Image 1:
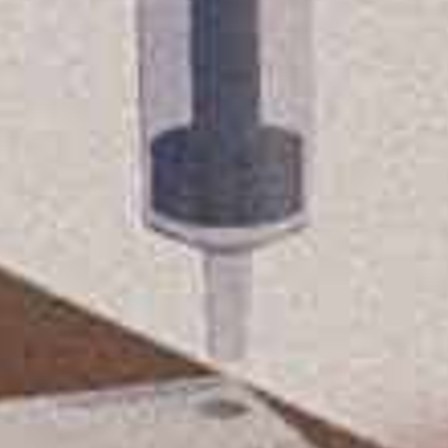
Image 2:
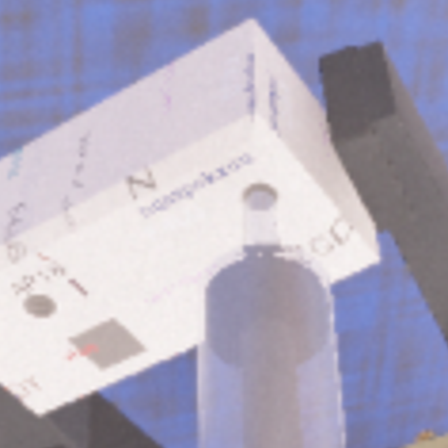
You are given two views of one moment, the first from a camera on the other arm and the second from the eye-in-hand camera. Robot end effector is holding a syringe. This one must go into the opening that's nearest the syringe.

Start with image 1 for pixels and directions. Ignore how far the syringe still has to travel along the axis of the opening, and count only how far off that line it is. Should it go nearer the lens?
Yes
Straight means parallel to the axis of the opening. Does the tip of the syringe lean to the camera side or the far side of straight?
It leans to the far side, by 5°.
